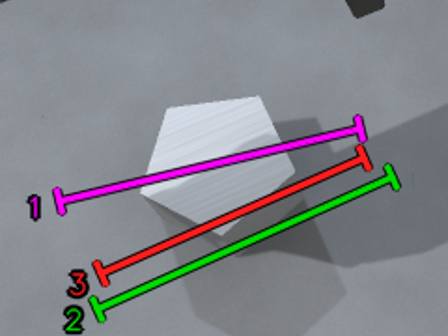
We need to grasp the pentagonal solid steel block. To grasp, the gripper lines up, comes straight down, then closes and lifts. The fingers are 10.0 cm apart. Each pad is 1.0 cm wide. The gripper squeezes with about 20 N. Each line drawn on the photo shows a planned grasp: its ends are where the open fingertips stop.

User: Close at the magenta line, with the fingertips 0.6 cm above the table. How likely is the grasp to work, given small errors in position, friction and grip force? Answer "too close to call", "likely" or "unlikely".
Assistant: likely
